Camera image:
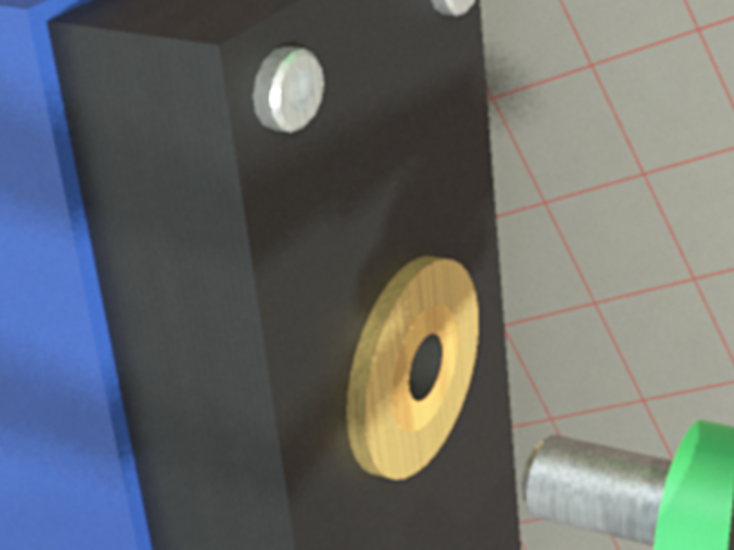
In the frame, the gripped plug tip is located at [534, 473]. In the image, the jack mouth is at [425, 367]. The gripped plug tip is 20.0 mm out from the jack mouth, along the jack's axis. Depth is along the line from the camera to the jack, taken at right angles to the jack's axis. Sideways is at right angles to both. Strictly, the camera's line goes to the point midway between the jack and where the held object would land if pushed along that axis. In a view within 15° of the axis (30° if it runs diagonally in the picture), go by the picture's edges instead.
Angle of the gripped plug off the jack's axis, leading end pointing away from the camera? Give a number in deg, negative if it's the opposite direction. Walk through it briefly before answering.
If it were straight, the gripped plug would be seen about 68° from end-on
It's seen about 68° from end-on
Its rear end leans 68 - 68 = 0°
Answer: 0
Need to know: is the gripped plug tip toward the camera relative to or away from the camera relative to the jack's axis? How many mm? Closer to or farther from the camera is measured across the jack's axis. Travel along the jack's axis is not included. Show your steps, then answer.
Leading end at [534, 473], jack at [425, 367]
Gap along the axis ≈ 20.0 mm
Pushed straight in, it lands at [284, 415]
Its miss has a component of 121.0 px toward the camera
Scale that way ≈ 6.18 px/mm
Offset = 121.0 / 6.18 = 19.6 mm
Answer: 19.6 mm toward
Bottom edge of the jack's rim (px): [416, 401]
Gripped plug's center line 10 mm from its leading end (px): [670, 504]
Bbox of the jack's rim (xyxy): [407, 333, 443, 401]
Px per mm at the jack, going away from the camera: 5.2
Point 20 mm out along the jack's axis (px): [637, 412]
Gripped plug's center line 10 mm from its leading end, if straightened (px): [670, 504]
